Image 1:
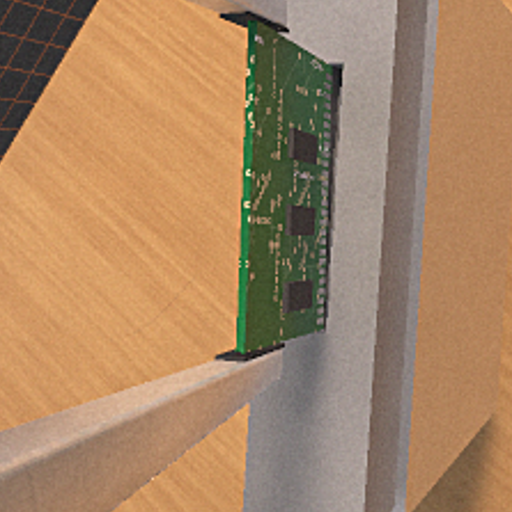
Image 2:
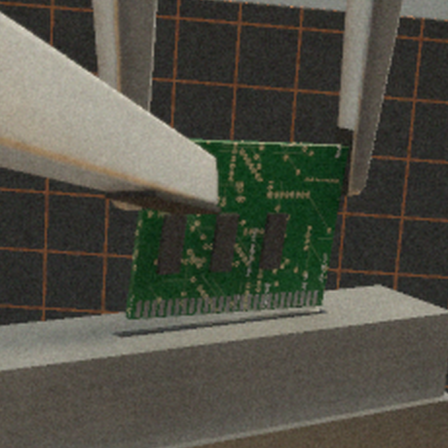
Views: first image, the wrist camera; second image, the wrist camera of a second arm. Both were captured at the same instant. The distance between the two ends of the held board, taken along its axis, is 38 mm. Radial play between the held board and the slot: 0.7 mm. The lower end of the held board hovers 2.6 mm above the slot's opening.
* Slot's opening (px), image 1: (327, 197)
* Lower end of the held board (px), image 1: (324, 196)
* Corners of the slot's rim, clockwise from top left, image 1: (329, 65), (342, 65), (324, 330), (312, 329)
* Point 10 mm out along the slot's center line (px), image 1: (307, 197)
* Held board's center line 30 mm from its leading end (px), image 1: (266, 187)
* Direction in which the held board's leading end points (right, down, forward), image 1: [0.30, 0.06, 0.95]
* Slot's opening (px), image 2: (226, 322)
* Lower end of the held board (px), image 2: (229, 311)
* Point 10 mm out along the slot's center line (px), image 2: (229, 279)
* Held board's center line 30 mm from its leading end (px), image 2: (248, 180)
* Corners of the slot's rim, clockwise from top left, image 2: (113, 333), (319, 309), (327, 312), (120, 337)
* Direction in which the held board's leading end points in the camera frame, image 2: [-0.16, 0.94, 0.29]
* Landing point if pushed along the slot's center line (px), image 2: (228, 322)
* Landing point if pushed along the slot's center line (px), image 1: (329, 196)
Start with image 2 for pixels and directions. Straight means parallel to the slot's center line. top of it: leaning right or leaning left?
right
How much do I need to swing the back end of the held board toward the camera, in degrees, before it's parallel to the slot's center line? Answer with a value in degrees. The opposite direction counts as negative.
-1
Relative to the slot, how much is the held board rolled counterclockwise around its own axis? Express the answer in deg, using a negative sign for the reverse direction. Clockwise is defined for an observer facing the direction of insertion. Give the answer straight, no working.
+3
